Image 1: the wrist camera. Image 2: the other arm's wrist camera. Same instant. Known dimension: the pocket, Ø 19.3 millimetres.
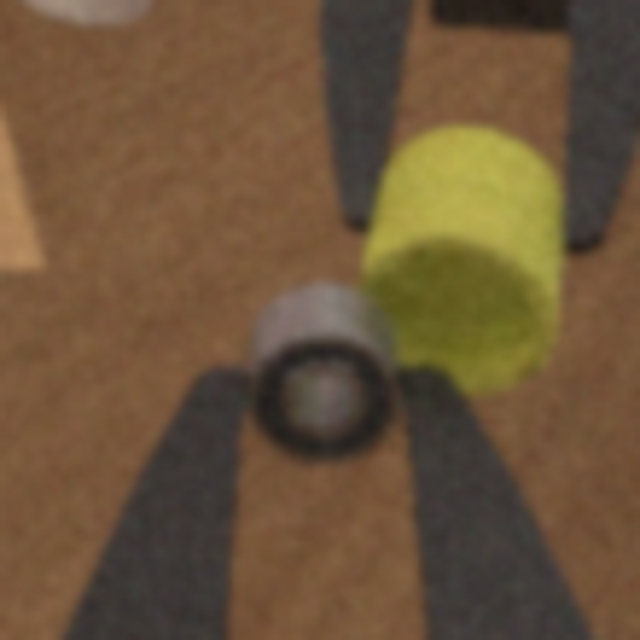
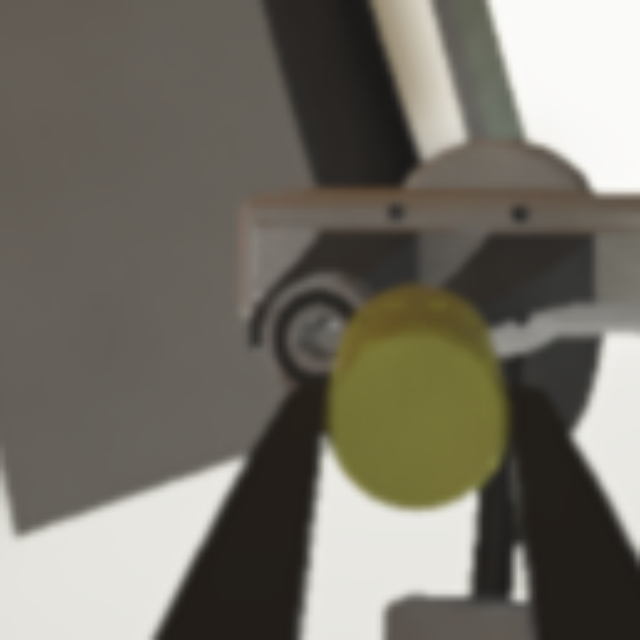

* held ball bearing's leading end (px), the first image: [322, 351]
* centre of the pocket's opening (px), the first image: [454, 318]
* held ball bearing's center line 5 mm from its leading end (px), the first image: [323, 377]
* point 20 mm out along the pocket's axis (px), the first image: [436, 444]
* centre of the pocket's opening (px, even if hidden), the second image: [416, 365]
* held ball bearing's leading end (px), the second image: [318, 339]
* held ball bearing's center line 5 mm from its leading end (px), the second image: [327, 334]
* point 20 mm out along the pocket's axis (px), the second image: [416, 329]
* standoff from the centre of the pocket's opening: 5.5 mm
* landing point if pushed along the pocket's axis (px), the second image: [315, 349]
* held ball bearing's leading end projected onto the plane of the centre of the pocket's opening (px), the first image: [331, 320]
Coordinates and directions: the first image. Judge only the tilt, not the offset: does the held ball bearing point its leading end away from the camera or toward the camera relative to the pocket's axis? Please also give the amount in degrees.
away, 8.9°
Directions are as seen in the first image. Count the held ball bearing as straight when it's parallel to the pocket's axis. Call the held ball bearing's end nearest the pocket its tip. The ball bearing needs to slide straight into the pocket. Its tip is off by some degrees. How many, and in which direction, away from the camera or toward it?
8.9 degrees, away from the camera.
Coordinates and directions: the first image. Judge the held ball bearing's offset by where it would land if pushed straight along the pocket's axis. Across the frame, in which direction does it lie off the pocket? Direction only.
left
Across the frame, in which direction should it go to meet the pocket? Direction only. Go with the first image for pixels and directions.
right
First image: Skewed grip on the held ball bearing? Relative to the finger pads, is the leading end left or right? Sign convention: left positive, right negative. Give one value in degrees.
0.0
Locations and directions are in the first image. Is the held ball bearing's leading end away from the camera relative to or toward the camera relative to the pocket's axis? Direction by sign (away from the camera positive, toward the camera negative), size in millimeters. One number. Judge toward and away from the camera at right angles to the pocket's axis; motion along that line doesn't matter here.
5.2
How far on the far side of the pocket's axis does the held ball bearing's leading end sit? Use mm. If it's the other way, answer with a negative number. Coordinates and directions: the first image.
5.2
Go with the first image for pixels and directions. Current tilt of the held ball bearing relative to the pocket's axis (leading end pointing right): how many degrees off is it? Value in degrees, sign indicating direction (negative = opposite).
-10.2
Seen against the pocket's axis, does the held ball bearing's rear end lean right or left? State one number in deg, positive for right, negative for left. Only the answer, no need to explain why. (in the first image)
10.2
